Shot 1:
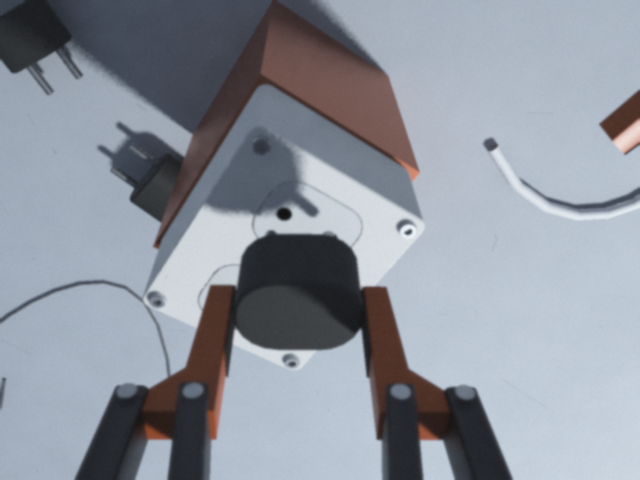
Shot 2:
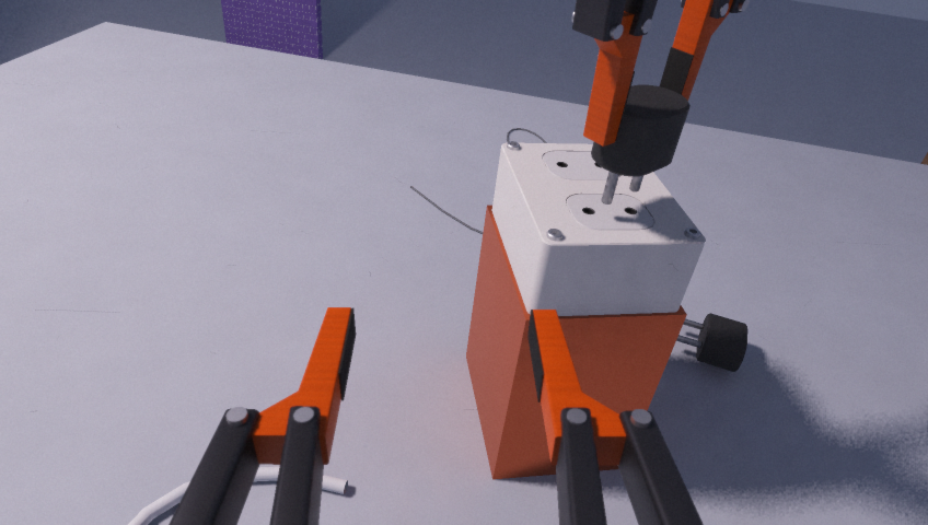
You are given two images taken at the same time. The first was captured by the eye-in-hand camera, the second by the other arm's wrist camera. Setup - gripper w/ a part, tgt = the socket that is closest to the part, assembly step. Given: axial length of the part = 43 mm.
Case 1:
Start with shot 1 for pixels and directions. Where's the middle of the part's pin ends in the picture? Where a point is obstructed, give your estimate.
[299, 234]

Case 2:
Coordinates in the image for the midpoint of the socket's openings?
[307, 226]

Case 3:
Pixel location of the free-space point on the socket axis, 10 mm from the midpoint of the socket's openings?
[307, 243]

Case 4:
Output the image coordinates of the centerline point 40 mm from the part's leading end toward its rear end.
[298, 312]

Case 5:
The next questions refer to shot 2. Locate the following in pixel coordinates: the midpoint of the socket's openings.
[609, 210]

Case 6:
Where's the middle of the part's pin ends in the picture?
[620, 196]

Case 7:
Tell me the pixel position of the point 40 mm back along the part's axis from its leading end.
[646, 106]

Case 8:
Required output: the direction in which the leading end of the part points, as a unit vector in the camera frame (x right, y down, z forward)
[-0.10, 0.79, 0.60]

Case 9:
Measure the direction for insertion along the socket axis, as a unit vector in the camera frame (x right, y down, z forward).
[-0.10, 0.79, 0.60]

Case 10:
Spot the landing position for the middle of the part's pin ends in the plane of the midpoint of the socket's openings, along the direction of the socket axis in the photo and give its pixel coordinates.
[616, 210]

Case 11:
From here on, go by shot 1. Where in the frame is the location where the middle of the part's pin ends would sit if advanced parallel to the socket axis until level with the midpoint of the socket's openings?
[300, 223]

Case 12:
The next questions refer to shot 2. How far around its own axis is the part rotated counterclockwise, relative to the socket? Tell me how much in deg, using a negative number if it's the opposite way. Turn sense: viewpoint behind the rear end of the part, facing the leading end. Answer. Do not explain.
32

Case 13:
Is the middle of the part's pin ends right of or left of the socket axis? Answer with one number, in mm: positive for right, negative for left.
3

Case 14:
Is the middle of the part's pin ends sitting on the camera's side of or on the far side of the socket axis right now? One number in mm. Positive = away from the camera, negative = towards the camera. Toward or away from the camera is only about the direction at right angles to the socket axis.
2

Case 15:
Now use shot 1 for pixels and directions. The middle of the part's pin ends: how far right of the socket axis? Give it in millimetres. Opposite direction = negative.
-3

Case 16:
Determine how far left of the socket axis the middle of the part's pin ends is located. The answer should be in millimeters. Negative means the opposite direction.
3
